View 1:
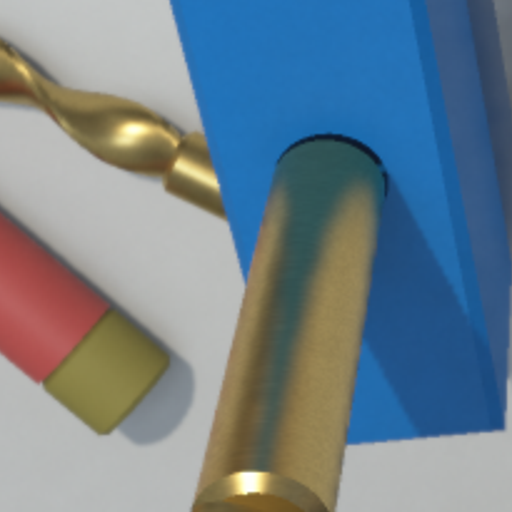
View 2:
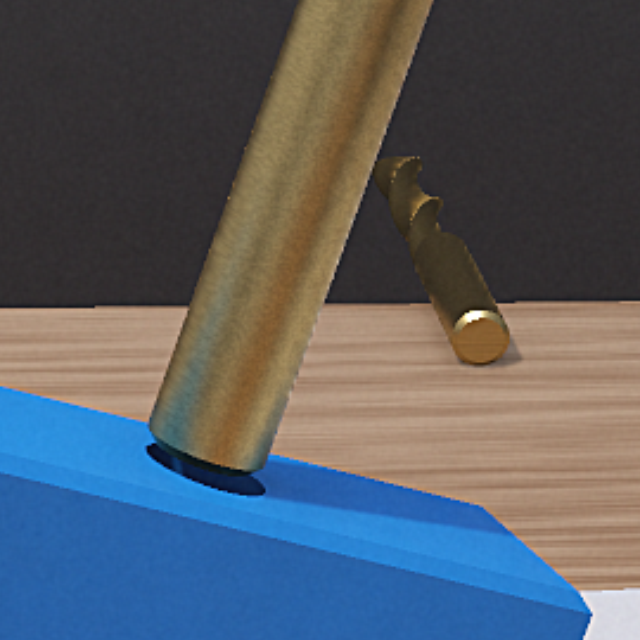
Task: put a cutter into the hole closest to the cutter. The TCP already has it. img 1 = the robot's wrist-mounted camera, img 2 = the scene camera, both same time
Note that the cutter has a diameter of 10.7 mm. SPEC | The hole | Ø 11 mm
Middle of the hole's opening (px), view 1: [331, 181]
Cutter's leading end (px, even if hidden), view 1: [329, 181]
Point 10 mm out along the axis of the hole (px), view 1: [320, 242]
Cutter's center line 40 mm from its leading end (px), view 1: [273, 464]
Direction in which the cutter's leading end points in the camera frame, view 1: [0.01, -0.54, 0.84]
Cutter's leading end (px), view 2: [202, 456]
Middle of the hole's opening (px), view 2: [205, 469]
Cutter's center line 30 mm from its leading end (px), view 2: [318, 130]
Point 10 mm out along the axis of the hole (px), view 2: [244, 362]
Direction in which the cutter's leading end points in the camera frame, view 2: [-0.33, 0.94, 0.14]
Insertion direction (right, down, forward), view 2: [-0.33, 0.93, 0.13]
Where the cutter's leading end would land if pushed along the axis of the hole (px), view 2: [197, 467]
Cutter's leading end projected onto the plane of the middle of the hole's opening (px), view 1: [331, 175]
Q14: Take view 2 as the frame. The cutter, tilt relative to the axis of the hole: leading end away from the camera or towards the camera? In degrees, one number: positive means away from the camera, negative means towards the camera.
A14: +1
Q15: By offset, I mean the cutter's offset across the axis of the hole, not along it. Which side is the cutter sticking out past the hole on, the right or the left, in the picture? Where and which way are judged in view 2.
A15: left
